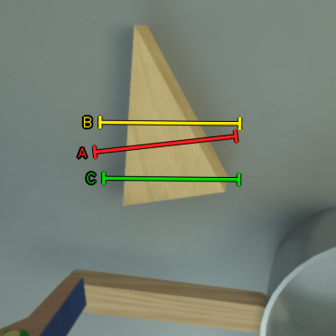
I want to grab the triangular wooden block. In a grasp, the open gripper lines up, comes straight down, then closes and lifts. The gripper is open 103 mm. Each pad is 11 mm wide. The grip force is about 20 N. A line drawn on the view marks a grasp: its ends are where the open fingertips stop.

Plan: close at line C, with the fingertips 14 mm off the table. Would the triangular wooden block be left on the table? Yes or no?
No
